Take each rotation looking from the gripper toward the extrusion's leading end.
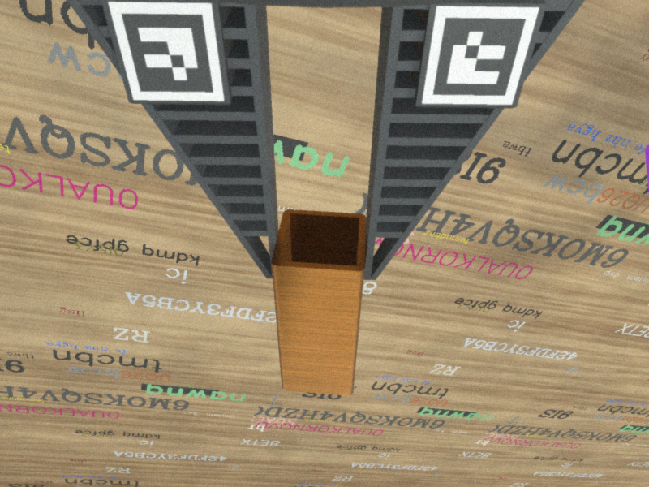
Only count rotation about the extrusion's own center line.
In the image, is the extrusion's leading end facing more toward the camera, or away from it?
away
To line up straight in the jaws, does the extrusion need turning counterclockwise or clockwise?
counterclockwise
